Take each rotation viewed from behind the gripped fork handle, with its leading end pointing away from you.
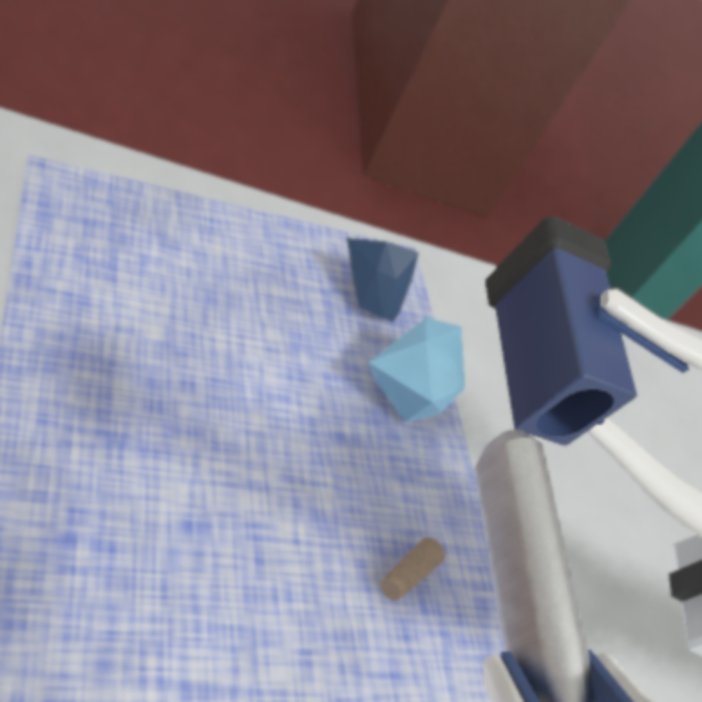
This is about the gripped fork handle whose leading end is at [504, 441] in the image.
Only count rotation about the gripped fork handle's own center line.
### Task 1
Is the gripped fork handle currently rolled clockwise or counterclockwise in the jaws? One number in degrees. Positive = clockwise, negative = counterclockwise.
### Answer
29
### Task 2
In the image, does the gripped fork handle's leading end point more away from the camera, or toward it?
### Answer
Away
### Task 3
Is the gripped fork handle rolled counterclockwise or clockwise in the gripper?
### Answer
Clockwise
